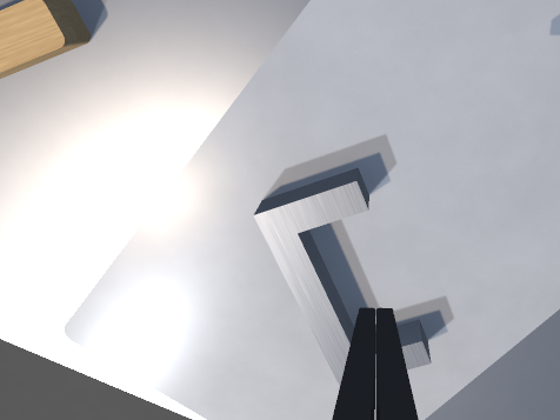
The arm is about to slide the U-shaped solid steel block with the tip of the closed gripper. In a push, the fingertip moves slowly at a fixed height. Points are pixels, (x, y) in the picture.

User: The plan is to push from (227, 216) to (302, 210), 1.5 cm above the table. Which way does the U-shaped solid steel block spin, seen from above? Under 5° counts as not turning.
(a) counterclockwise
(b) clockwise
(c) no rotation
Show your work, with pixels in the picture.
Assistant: In the picture, it goes mostly right.
The center of mass is at (334, 288).
The push's line passes above the center of mass.
Pushing right, above the center of mass, turns it clockwise.
Answer: b
